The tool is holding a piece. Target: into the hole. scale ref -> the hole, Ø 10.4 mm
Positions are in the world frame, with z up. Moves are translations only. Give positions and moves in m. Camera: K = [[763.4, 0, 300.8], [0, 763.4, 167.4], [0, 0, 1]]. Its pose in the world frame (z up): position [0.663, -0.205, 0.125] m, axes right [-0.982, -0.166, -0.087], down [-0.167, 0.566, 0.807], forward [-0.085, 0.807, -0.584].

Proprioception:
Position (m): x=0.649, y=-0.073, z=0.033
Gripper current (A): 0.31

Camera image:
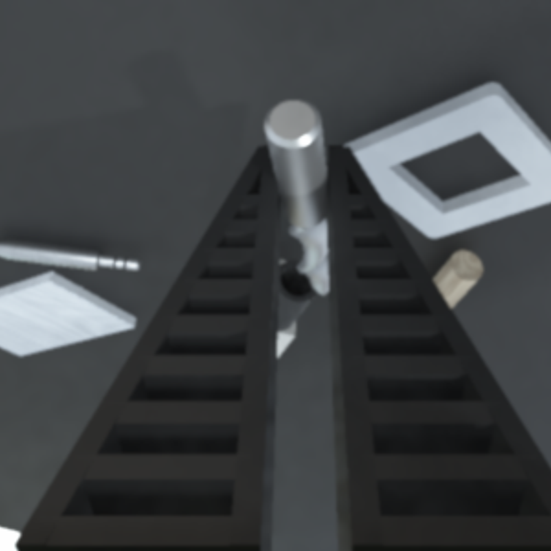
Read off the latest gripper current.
0.31 A

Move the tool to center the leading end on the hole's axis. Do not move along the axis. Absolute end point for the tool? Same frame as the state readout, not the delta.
x=0.648, y=-0.073, z=0.021

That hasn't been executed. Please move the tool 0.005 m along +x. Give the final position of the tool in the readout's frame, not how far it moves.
x=0.654, y=-0.073, z=0.033
